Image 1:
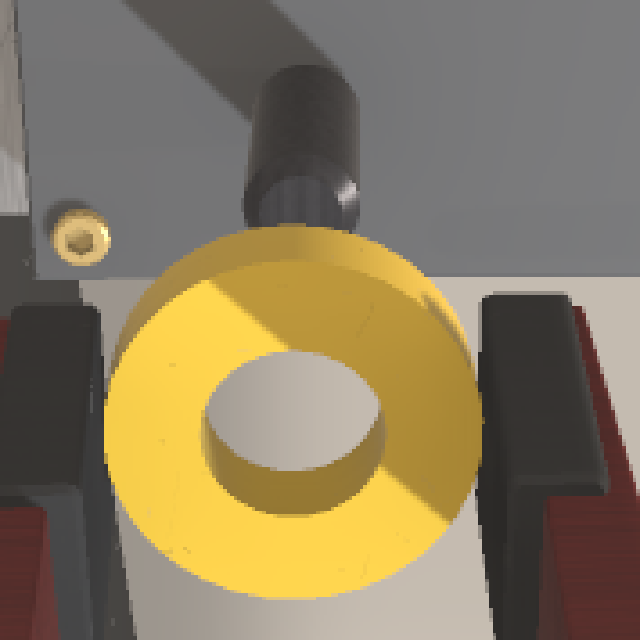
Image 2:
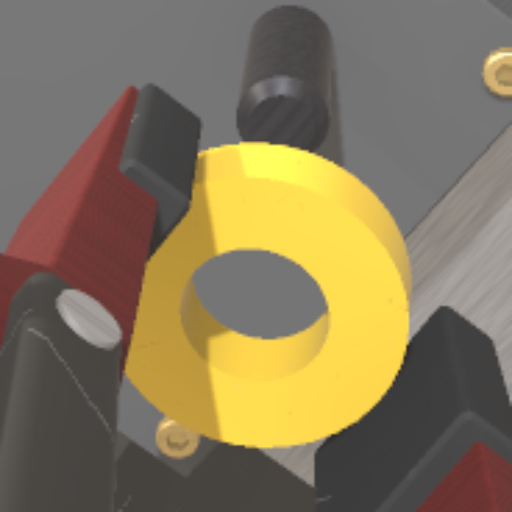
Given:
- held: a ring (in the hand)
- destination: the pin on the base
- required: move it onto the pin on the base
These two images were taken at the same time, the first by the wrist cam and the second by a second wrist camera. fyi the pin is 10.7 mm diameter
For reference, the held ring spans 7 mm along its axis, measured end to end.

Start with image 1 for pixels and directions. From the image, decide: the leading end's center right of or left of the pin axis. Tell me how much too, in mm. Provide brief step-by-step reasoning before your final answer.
Leading end at [291, 391], pin at [300, 214]
Gap along the axis ≈ 32.8 mm
Pushed straight on, it lands at [301, 211]
Its miss has a component of 0.7 px right
Scale that way ≈ 11.02 px/mm
Offset = 0.7 / 11.02 = 0.1 mm
Answer: right, 0.1 mm
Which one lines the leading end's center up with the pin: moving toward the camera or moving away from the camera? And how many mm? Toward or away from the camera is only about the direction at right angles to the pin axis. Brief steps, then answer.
Image 1: leading end at [291, 391], pin at [300, 214]
Image 2: leading end at [263, 275], pin at [282, 125]
Let g be the gap along the axis, d the offset away from image 1's camera, and s the offset to the right in image 1
s ≈ 0.1 mm
In image 1 it looks 13.7 mm out along the axis: 0.43 g + 0.9 d = 13.7
In image 2 it looks 14.3 mm out along the axis: 0.43 g - 0.73 d - 0.53 s = 14.3
Solving: g = 32.7 mm, d = -0.4 mm
Answer: away, 0.4 mm
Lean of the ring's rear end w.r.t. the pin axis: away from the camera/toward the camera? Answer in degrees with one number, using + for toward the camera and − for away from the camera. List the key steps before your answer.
If it were straight, the ring would be seen about 30° from end-on
It's seen about 27° from end-on
Its rear end leans 30 - 27 = 3° toward the camera, so its leading end points away from the camera
Answer: 3
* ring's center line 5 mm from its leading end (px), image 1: [292, 422]
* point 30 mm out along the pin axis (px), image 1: [291, 377]
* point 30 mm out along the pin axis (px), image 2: [267, 259]
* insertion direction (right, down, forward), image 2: [0.07, -0.29, 0.96]
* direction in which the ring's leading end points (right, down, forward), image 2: [0.13, -0.30, 0.95]
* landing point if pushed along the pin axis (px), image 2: [279, 127]
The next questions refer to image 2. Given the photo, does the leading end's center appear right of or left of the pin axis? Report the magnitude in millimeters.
left, 0.3 mm
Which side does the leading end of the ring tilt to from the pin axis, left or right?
right
